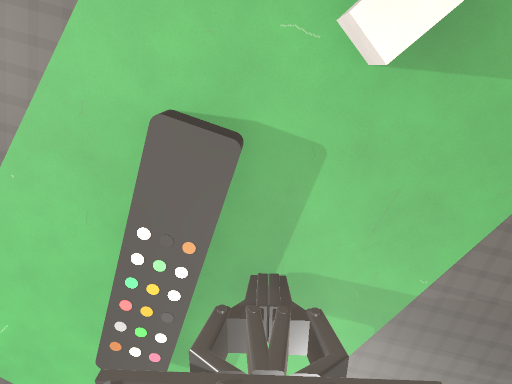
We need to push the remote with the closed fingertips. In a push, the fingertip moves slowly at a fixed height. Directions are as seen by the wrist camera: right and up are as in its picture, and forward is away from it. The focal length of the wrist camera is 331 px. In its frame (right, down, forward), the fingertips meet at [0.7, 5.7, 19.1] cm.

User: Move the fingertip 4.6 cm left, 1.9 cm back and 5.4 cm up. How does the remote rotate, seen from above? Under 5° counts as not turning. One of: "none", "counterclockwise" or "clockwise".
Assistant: counterclockwise

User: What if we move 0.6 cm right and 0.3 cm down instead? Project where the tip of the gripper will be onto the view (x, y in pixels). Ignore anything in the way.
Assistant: [277, 296]

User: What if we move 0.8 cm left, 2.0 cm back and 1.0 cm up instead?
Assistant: [253, 282]

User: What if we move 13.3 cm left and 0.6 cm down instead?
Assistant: [37, 300]

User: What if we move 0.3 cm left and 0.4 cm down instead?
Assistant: [262, 296]
